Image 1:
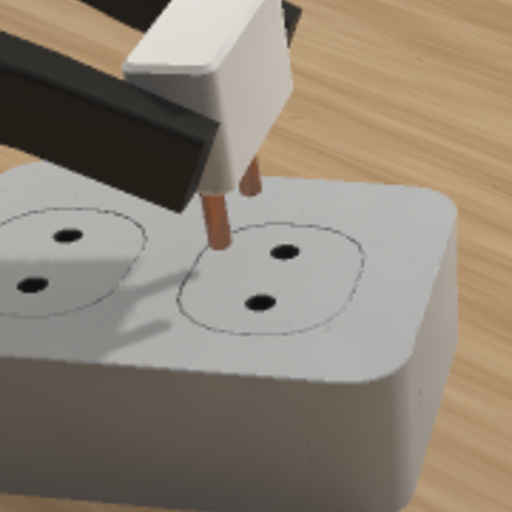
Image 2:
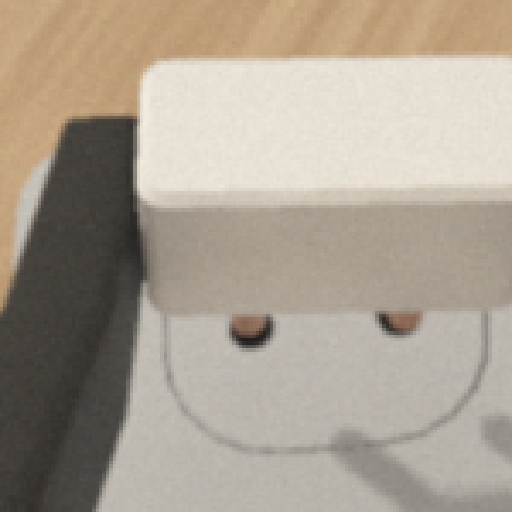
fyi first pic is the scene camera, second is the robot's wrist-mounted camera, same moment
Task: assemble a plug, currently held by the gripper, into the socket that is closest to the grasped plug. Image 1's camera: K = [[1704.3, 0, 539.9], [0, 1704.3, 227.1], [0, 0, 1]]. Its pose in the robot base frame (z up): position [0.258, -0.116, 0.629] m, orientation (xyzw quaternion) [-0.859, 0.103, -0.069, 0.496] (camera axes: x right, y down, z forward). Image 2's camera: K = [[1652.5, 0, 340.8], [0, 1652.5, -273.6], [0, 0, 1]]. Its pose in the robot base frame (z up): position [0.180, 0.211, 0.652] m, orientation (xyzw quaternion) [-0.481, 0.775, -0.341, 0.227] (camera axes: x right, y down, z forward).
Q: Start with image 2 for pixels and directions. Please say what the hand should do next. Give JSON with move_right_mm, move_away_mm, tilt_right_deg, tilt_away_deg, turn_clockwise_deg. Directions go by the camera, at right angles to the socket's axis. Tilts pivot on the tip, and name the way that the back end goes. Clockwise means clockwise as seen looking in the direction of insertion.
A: {"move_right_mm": -0.2, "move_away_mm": 6.3, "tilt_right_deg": -3, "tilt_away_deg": 3, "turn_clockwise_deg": -2}
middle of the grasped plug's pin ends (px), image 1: (236, 218)
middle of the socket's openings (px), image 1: (273, 276)
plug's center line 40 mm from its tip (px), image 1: (204, 29)
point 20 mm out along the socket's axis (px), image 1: (266, 186)
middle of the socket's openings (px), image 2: (325, 321)
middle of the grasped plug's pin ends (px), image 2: (327, 317)
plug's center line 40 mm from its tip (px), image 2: (339, 138)
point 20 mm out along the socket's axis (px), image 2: (320, 236)
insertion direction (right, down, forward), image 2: [0.02, 0.75, 0.66]
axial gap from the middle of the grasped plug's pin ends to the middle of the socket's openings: 12.5 mm
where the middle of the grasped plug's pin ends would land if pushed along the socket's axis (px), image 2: (329, 368)
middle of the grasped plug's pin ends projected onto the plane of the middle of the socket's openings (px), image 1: (241, 274)
